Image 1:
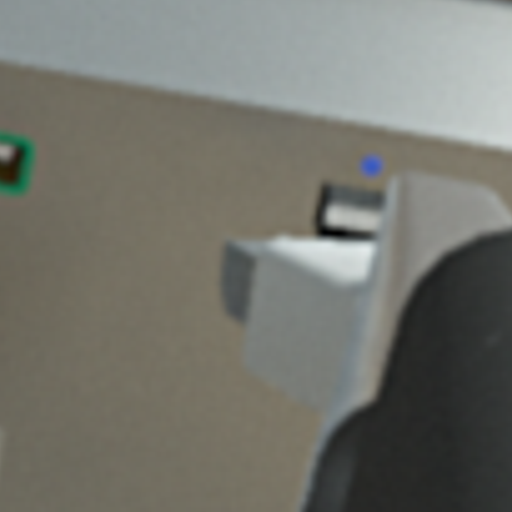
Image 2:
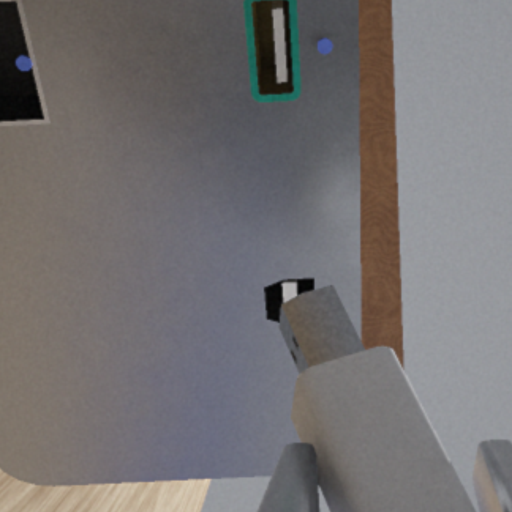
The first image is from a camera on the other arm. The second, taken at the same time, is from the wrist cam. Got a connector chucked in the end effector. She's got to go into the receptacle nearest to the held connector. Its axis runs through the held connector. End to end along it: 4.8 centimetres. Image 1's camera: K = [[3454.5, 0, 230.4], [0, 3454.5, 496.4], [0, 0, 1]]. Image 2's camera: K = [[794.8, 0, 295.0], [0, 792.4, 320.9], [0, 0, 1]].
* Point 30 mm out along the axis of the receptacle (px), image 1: [357, 387]
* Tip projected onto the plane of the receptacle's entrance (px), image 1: [260, 186]
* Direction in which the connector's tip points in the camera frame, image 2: [-0.36, -0.80, 0.49]
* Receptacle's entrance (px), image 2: [290, 302]
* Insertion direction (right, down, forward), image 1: [0.03, -0.57, 0.82]
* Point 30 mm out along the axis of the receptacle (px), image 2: [292, 427]

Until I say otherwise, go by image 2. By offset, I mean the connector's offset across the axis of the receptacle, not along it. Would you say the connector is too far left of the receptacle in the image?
No

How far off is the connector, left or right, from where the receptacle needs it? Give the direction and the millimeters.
2.1 mm right
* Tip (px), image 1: [256, 277]
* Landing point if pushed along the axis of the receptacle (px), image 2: [302, 245]
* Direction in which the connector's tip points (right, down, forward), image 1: [-0.43, -0.29, 0.86]

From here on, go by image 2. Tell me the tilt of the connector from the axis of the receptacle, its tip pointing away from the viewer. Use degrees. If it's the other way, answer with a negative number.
-25
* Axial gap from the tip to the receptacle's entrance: 17.6 mm
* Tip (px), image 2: [304, 307]

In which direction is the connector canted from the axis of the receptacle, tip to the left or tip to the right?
Left

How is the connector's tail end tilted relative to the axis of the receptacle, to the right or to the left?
Right
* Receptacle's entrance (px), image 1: [357, 223]
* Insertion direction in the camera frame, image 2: [-0.01, -0.56, 0.83]

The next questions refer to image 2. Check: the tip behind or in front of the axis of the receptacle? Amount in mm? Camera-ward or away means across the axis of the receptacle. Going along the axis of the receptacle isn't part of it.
10.5 mm in front
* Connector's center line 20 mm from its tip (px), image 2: [363, 435]
